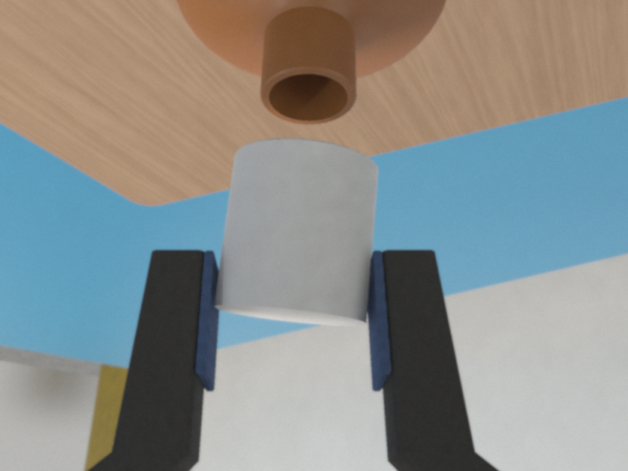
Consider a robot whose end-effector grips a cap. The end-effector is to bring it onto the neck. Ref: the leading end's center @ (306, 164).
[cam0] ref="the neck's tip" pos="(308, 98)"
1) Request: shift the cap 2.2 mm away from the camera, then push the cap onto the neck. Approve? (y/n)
No. Swing the cap's rear end 5 deg right and 11 deg toward the camera, pivoting on its leading end. Then make that move, and push it straight on.
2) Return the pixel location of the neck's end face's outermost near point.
(308, 67)
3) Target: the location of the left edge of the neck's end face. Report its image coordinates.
(260, 97)
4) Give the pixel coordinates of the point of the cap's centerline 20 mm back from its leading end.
(292, 288)
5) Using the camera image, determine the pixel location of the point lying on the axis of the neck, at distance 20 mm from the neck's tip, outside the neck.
(306, 202)
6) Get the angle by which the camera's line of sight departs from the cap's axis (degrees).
71 deg
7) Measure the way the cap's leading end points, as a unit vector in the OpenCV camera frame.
[0.11, -0.96, 0.24]
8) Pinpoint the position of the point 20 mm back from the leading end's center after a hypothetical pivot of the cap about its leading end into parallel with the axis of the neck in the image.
(303, 283)
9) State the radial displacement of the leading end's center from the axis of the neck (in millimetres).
2.2 mm
